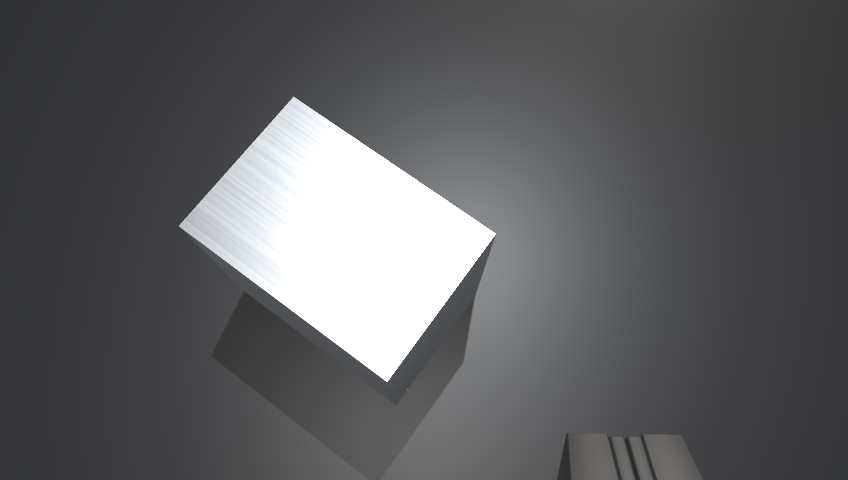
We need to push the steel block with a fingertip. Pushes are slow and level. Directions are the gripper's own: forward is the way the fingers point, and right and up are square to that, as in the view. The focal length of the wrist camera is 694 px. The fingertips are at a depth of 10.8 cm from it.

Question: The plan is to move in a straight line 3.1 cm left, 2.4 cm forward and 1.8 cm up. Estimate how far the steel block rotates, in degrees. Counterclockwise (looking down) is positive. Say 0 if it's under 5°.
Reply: 19

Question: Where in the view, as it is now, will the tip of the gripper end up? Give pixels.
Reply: [422, 275]

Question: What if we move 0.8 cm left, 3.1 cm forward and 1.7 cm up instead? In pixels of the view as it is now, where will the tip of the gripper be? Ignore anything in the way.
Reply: [552, 256]
